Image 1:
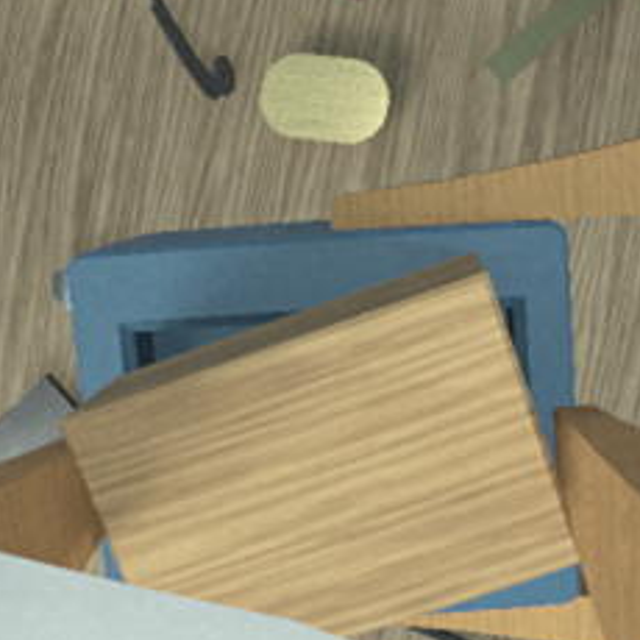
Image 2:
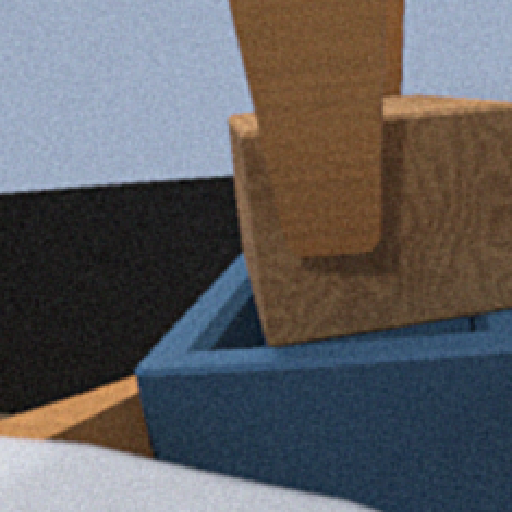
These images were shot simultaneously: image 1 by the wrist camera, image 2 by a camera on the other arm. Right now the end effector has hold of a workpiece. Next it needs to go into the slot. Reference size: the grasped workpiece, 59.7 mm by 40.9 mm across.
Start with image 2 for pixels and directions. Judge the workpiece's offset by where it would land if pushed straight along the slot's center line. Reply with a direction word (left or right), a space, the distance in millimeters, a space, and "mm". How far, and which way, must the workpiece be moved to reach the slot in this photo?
left 2.5 mm

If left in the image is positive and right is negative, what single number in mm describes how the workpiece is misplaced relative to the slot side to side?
-2.5 mm

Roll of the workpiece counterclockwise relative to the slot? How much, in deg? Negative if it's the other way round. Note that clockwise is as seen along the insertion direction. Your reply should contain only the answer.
16

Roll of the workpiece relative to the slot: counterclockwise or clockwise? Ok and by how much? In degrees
Counterclockwise, 16 degrees

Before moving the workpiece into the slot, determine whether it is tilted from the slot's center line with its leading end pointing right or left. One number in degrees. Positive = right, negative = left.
0

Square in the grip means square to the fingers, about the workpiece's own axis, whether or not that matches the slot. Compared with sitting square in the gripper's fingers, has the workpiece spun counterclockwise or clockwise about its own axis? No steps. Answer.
Counterclockwise

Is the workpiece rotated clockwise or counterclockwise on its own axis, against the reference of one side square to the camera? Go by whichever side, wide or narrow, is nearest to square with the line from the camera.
Counterclockwise

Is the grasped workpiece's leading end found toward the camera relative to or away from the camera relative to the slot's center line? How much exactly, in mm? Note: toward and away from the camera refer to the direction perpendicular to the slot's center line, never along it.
Toward, 1.7 mm

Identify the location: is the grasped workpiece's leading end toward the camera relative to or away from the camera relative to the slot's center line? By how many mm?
Toward, 1.7 mm
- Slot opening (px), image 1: [329, 451]
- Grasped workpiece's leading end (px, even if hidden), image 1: [336, 435]
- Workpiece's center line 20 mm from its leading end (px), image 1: [326, 472]
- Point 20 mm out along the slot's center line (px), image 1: [318, 489]
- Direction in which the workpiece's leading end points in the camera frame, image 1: [-0.01, -0.13, 0.99]
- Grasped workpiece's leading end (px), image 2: [367, 282]
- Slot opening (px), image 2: [353, 284]
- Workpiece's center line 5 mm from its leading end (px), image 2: [364, 255]
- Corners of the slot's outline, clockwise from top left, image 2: [272, 255], [461, 239], [476, 327], [200, 347]
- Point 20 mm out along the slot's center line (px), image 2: [342, 176]
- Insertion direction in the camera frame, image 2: [0.08, 0.98, 0.21]
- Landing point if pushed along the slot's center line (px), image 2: [367, 285]
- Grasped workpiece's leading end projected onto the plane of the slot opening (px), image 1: [337, 434]
